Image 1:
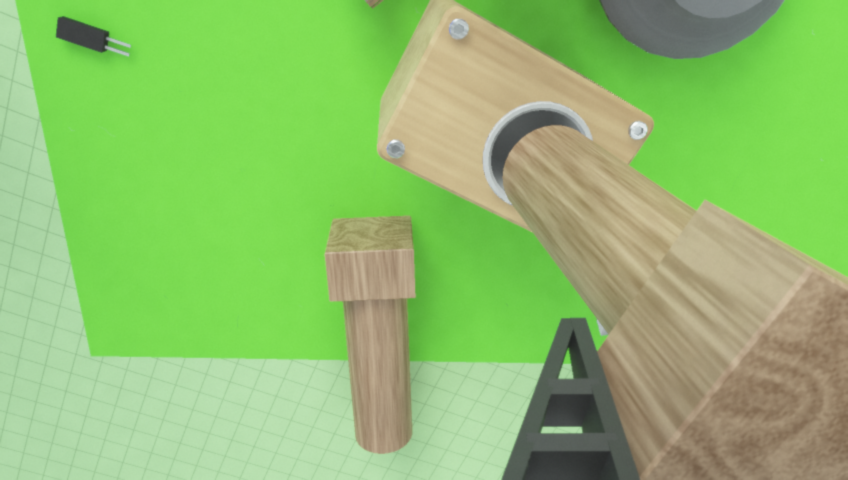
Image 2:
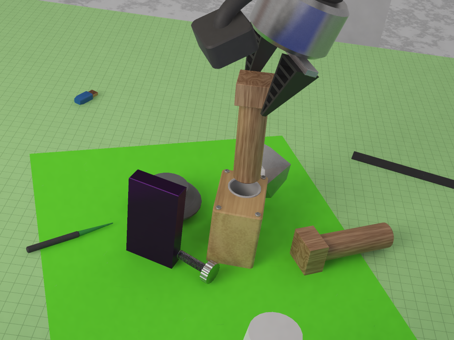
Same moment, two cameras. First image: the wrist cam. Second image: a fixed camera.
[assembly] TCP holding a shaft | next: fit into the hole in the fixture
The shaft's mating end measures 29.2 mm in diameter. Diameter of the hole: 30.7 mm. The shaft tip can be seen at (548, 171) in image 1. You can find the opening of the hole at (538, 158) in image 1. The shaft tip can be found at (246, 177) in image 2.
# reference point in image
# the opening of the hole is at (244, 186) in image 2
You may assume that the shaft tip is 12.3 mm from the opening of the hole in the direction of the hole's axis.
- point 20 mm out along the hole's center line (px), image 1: (554, 179)
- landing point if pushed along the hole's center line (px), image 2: (244, 186)

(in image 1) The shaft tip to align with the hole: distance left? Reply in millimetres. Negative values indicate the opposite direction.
0
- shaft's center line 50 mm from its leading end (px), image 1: (617, 237)
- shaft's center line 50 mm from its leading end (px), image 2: (250, 135)
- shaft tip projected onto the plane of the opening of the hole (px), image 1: (539, 159)
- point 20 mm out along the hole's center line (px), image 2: (247, 171)

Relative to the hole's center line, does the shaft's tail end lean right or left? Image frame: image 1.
right

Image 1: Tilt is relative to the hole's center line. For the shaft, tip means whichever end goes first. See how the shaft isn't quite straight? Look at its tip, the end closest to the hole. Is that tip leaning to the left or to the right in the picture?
Left
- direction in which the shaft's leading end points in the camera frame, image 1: [-0.13, -0.40, 0.91]
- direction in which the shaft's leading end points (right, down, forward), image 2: [-0.07, 0.85, 0.53]

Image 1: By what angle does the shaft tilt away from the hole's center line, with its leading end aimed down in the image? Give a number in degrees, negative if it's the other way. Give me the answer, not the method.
+1

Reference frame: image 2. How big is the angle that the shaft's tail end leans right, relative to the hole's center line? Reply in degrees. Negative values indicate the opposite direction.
-3

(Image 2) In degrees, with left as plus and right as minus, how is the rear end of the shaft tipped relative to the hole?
+3°
